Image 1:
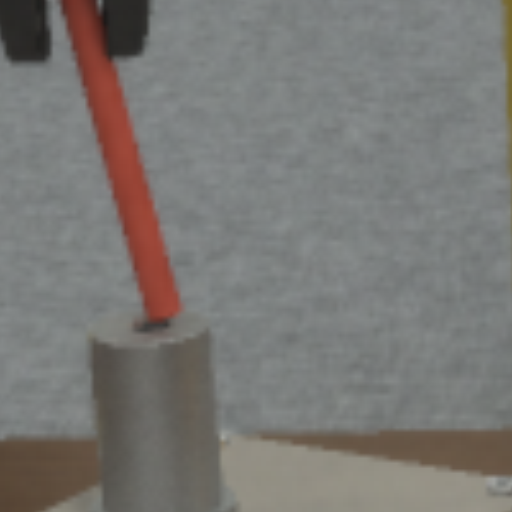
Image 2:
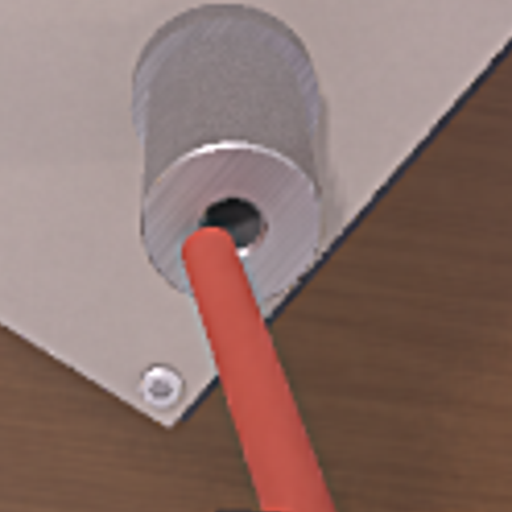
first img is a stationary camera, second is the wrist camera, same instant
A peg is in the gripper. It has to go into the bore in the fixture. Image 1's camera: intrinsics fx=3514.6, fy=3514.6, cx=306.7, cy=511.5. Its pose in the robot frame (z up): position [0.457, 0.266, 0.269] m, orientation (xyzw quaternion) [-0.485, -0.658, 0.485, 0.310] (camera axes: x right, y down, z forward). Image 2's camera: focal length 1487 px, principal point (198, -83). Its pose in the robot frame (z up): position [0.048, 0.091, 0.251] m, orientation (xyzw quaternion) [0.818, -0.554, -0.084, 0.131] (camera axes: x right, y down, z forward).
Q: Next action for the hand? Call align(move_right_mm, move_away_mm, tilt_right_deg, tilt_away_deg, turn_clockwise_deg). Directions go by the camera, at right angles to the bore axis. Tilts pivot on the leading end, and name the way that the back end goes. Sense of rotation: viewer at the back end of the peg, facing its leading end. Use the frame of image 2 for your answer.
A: align(2.7, -1.9, -11, -5, 0)
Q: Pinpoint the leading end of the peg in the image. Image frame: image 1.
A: (165, 315)
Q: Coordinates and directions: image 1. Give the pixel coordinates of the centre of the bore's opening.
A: (148, 324)
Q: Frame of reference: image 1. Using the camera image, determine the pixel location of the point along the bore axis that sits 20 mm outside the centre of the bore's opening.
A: (138, 199)
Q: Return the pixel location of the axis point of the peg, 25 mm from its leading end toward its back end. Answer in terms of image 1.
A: (122, 161)
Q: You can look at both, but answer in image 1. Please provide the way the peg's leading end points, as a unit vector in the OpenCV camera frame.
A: [0.25, 0.93, 0.26]
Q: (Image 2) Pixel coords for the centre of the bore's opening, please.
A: (232, 227)
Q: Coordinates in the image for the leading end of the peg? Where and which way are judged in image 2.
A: (207, 248)
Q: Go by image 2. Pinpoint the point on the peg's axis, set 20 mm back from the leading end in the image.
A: (251, 374)
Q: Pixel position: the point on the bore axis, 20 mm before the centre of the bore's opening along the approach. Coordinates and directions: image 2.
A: (239, 339)
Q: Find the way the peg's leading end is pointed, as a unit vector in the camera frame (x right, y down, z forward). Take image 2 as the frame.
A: [-0.20, -0.38, 0.91]
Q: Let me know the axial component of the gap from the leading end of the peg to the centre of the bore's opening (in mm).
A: 0.7
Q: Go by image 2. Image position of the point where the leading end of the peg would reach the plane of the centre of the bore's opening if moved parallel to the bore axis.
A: (207, 245)
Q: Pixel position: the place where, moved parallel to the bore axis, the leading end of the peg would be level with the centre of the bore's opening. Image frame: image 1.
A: (165, 320)
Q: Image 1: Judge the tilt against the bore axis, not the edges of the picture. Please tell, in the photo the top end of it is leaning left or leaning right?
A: left
